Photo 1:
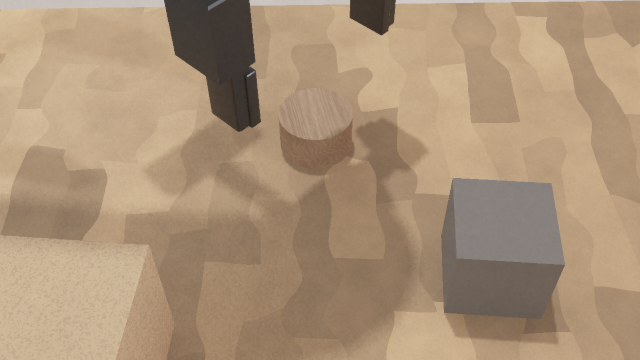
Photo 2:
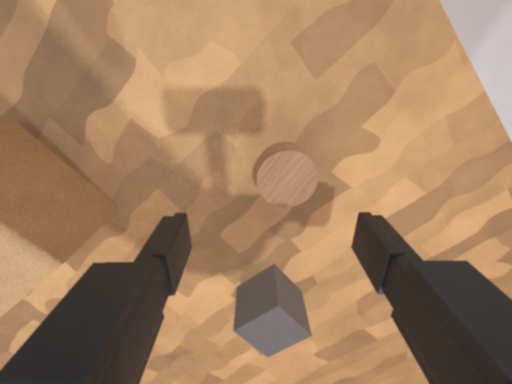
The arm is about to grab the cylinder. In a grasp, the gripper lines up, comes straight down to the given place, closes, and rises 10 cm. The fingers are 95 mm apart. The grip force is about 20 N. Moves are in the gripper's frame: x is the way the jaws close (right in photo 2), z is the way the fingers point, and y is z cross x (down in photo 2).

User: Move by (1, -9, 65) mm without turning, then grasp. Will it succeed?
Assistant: Yes

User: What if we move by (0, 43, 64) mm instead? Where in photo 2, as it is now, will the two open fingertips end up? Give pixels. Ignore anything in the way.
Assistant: (212, 230) and (319, 229)

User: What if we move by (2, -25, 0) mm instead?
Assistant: (188, 192) and (366, 191)
